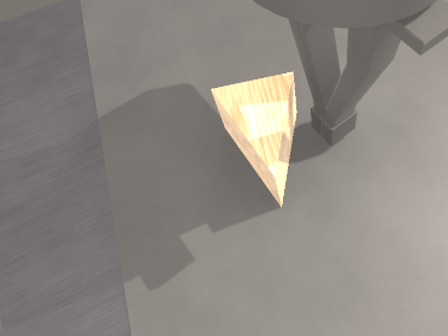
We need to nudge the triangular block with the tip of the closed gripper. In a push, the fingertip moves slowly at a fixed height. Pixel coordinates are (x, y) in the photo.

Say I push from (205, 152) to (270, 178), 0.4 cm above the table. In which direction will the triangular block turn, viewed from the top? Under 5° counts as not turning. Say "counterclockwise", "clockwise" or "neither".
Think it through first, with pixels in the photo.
In the photo, it goes mostly right.
The center of mass is at (263, 129). Projected to the push's height, it's at (266, 143).
The push's line passes below the center of mass.
Pushing right, below the center of mass, turns it counterclockwise.
Answer: counterclockwise
